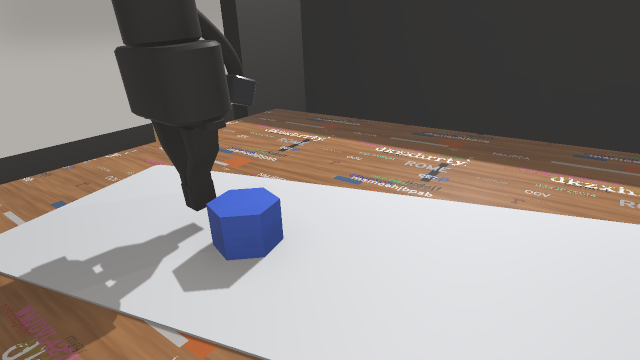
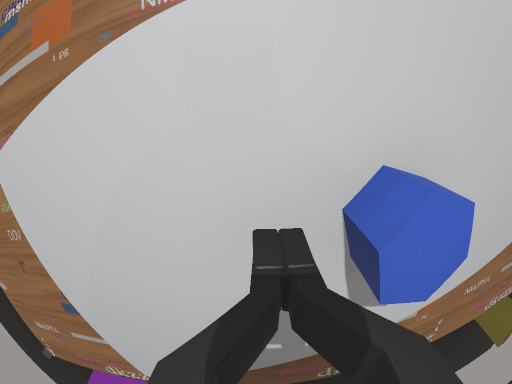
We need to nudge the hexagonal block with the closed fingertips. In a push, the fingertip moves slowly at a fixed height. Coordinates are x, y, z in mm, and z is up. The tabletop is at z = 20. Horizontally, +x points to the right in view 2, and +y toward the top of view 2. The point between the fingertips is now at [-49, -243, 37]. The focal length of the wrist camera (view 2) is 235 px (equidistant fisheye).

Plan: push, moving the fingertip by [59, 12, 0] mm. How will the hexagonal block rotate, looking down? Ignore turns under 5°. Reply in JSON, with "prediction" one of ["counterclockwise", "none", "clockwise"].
{"prediction": "clockwise"}

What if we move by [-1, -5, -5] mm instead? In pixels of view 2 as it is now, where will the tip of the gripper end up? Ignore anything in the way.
[272, 254]

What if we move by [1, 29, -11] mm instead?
[279, 170]

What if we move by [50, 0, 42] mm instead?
[450, 309]

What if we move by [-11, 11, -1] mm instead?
[247, 224]

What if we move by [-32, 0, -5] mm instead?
[194, 244]
